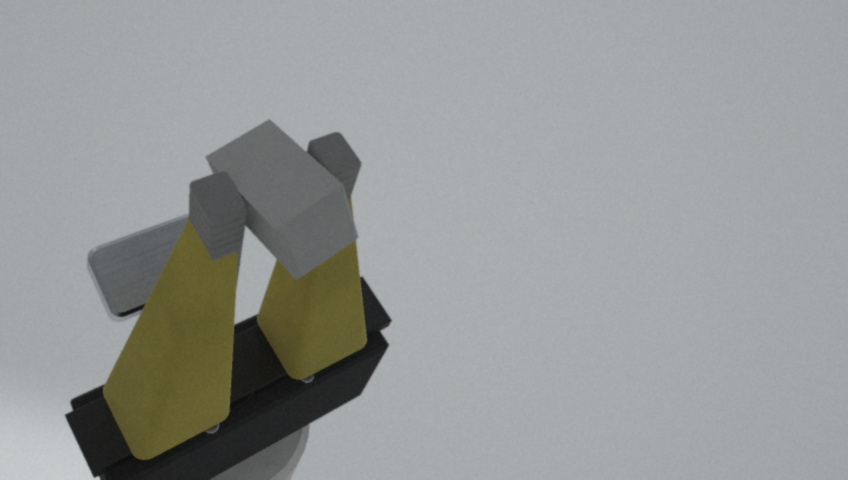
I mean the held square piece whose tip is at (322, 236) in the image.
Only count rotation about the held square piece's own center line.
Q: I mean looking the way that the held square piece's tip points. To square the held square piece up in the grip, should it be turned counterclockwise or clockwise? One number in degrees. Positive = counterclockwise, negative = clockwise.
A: 13.8
